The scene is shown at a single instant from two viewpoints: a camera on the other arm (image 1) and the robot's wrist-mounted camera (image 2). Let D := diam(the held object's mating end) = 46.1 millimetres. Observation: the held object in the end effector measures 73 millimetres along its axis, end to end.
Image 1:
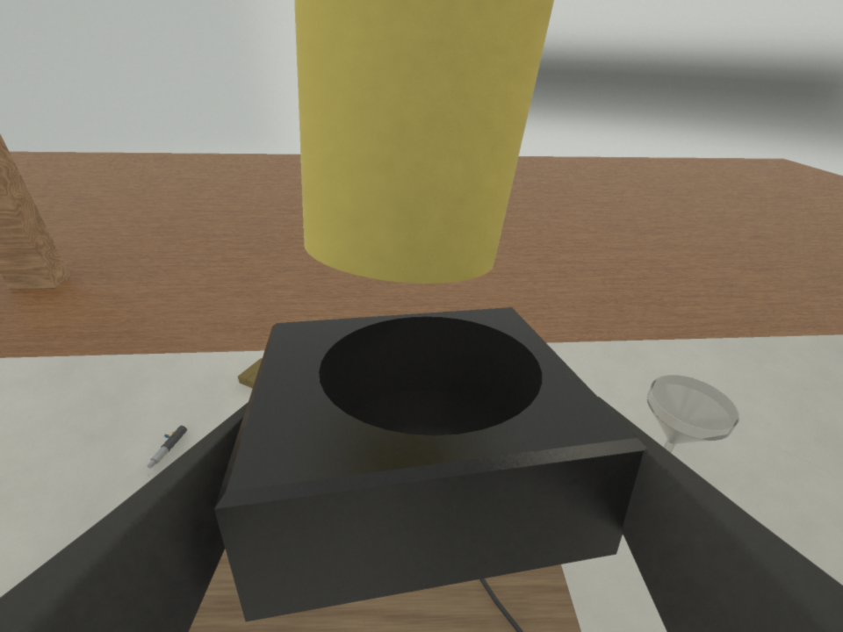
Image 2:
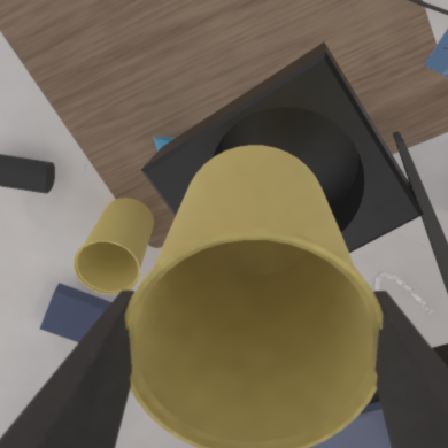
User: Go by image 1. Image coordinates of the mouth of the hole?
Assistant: (430, 361)
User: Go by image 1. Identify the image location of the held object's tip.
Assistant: (401, 248)
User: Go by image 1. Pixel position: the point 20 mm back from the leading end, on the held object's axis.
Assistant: (409, 162)
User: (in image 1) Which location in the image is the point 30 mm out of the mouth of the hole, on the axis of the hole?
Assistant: (432, 253)
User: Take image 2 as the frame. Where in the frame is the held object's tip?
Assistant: (254, 213)
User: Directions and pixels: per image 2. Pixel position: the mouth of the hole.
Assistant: (285, 183)
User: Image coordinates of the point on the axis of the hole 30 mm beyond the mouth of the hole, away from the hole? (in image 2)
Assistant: (281, 215)
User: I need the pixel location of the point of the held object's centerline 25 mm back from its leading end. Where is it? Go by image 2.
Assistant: (254, 247)
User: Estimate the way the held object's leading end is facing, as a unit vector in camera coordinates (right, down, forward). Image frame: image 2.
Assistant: [-0.01, -0.33, 0.94]
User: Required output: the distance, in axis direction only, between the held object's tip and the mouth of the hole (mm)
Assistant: 30.3
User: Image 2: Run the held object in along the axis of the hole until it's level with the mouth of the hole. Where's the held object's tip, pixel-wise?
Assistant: (263, 181)
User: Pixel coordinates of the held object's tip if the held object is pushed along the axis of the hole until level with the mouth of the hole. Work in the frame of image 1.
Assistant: (402, 354)
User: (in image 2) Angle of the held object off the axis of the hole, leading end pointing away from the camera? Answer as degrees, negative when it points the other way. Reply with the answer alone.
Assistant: +2
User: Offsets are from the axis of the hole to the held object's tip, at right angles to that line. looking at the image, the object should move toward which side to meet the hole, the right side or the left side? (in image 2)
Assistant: the right side
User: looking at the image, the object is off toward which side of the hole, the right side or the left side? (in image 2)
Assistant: the left side
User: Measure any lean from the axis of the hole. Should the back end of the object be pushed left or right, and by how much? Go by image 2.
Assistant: Left, 6°
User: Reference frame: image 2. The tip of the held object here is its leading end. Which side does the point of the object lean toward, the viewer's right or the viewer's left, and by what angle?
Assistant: The viewer's left, 6°
